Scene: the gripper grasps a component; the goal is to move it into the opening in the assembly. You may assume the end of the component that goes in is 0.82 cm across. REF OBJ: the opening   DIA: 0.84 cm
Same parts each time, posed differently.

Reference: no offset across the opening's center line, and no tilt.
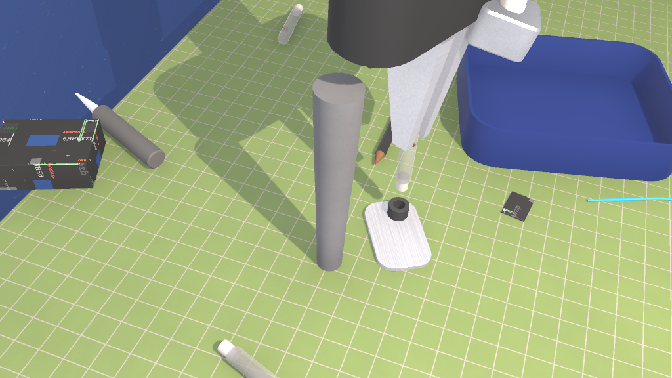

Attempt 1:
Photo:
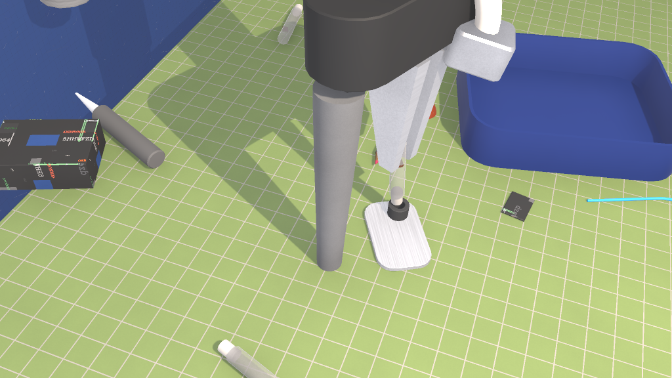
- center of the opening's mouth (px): [399, 204]

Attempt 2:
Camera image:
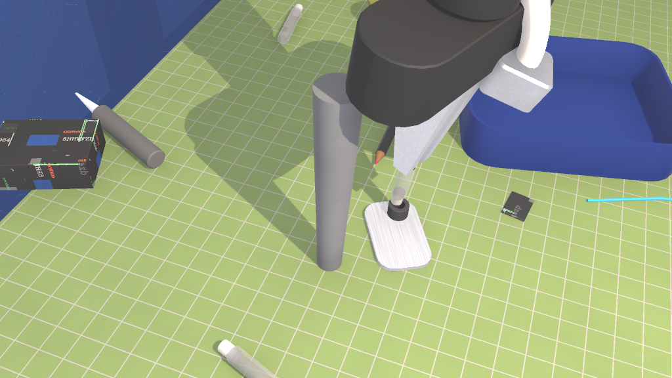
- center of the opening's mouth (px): [399, 204]

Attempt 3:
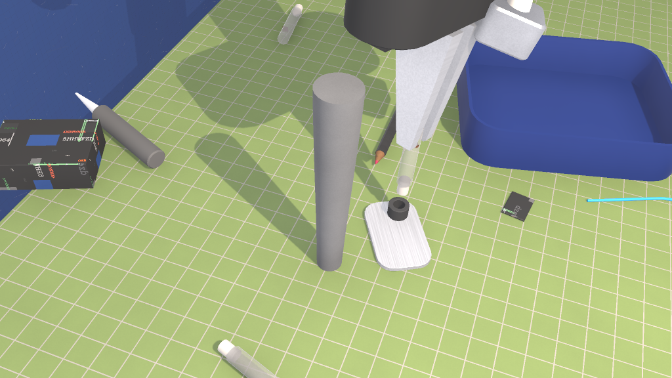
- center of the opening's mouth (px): [399, 204]

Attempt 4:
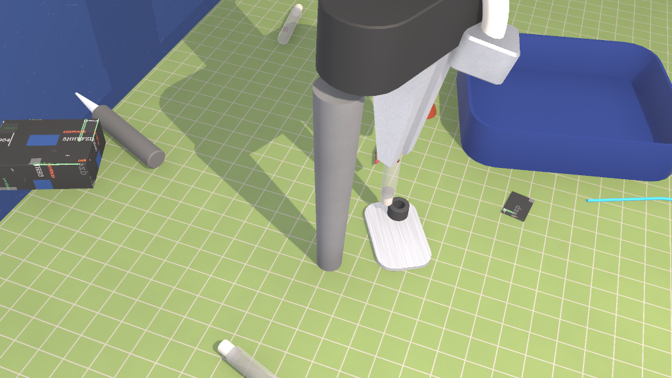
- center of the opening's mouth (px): [399, 204]

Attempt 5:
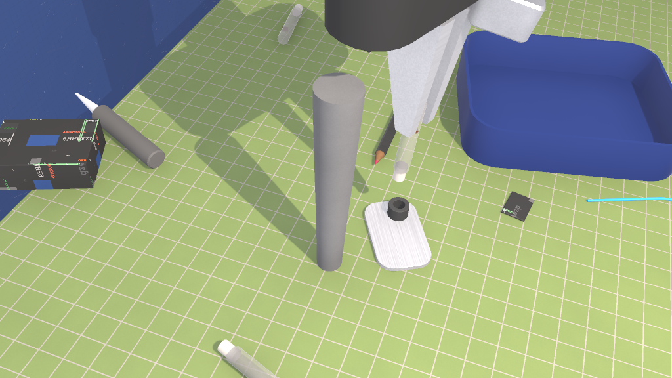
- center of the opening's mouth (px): [399, 204]

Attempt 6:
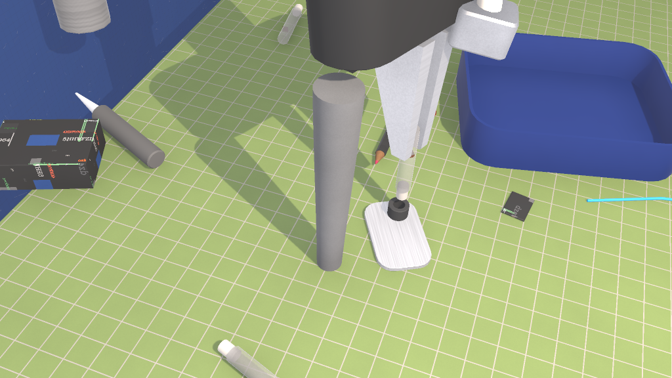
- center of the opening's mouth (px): [399, 204]

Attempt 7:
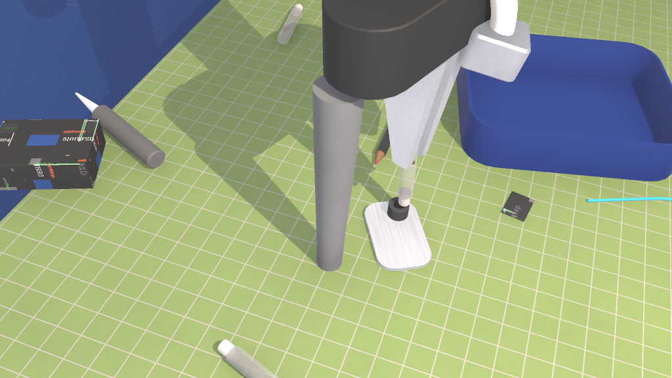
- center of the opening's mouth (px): [399, 204]
